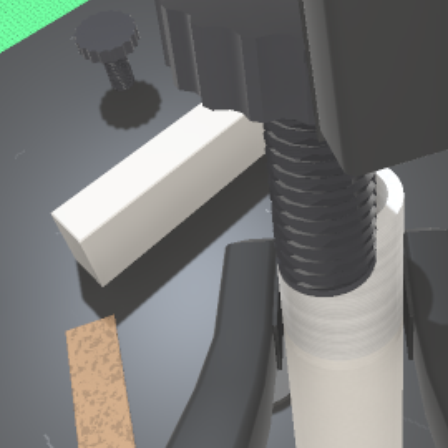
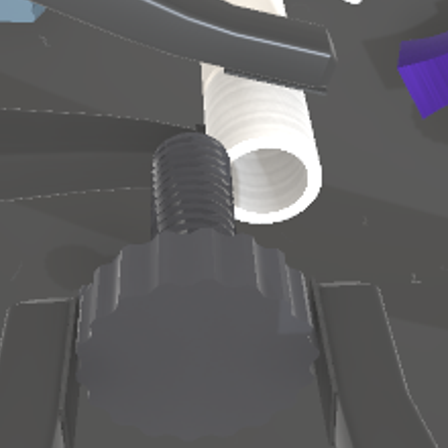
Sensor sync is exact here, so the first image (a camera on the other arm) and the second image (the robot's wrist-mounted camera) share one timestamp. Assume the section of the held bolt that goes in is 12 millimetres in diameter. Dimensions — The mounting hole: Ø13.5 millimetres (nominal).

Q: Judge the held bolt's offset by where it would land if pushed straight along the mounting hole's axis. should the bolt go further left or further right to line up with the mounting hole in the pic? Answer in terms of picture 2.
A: further right
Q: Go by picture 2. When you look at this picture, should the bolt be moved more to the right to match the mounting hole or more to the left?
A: right
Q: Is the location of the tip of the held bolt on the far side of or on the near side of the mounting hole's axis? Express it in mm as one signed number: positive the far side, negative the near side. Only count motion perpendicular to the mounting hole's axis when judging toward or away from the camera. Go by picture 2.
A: -6
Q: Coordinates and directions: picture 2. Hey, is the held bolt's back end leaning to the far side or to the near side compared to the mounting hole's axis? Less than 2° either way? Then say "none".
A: none
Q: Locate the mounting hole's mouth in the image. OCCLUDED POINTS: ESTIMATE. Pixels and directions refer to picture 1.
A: (337, 194)
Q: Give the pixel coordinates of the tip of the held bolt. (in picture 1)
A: (327, 261)
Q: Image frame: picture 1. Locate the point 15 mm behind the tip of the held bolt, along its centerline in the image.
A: (321, 159)
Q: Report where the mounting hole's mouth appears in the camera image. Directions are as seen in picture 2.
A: (265, 181)
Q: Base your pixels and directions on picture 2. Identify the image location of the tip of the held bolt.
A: (191, 160)
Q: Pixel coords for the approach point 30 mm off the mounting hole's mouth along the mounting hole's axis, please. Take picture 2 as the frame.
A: (288, 336)
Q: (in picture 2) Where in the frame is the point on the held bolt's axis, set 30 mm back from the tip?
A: (196, 316)
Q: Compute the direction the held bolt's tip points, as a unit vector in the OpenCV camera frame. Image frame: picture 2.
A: [-0.07, -0.53, 0.84]
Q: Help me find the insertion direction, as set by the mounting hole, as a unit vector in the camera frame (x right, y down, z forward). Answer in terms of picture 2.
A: [-0.08, -0.53, 0.84]
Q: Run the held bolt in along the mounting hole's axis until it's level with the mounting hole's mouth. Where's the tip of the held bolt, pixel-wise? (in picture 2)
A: (191, 160)
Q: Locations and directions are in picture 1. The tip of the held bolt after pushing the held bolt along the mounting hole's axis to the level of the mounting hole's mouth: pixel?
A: (327, 262)
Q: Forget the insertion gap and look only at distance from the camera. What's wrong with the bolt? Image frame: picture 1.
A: Too close to the camera.
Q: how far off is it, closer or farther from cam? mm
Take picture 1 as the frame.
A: closer, 12 mm
